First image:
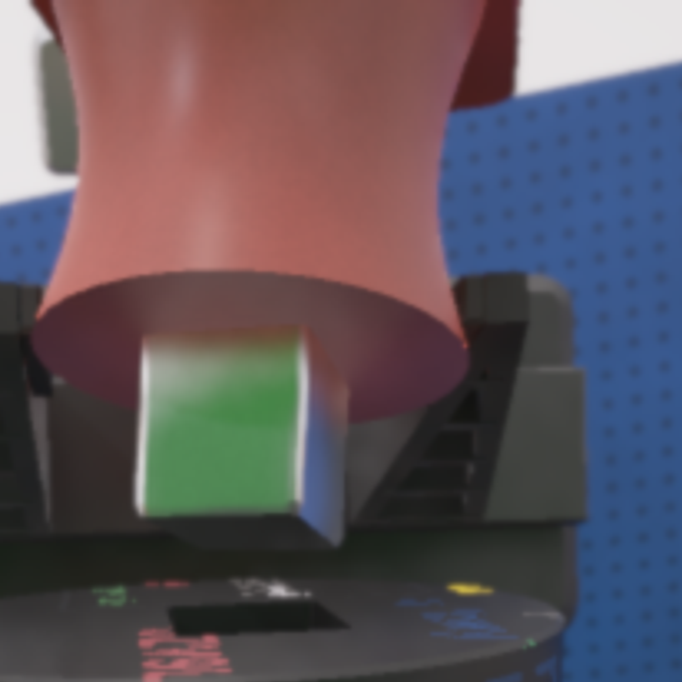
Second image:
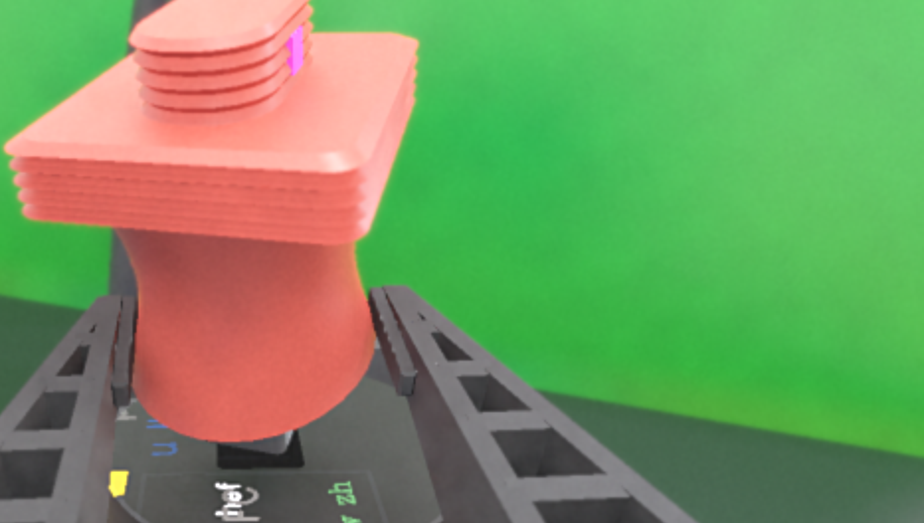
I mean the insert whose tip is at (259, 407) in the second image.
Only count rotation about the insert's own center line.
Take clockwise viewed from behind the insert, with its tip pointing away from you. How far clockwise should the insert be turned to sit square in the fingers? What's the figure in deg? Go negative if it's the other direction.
-21
